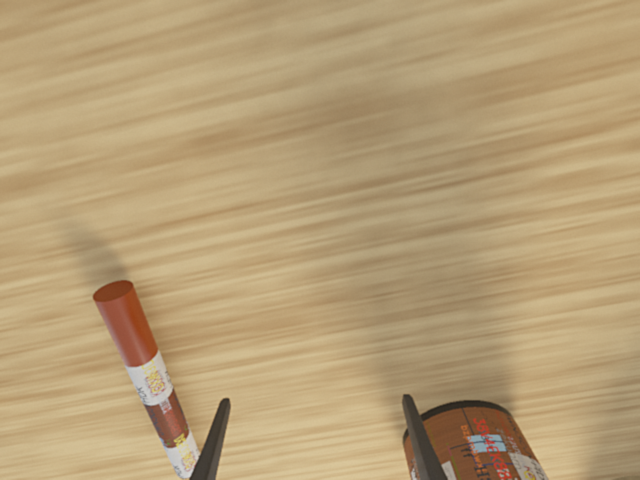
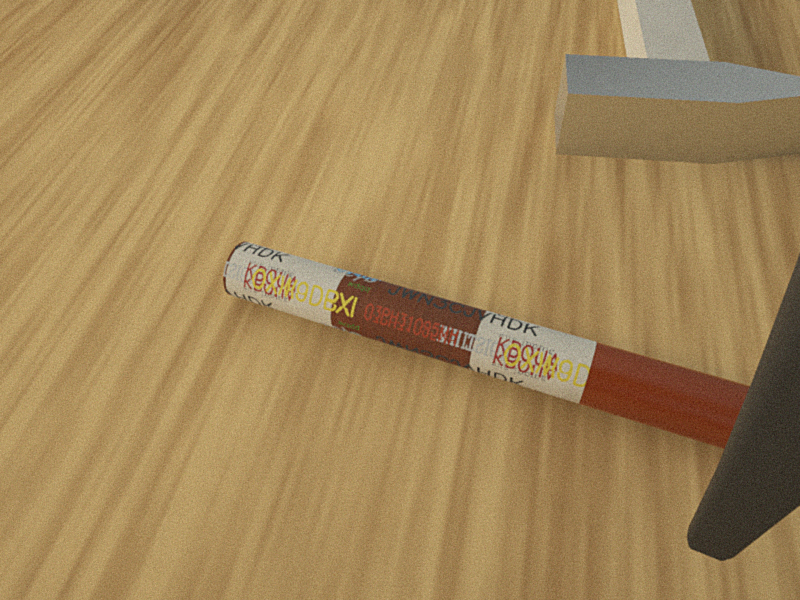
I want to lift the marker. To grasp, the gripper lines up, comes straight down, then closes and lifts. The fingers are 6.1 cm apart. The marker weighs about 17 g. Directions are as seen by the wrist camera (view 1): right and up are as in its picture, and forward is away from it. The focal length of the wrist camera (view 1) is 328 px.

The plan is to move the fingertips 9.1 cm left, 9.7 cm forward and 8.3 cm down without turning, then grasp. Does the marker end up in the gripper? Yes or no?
Yes

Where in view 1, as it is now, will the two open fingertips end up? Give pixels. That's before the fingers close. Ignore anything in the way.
(130, 456) and (225, 454)
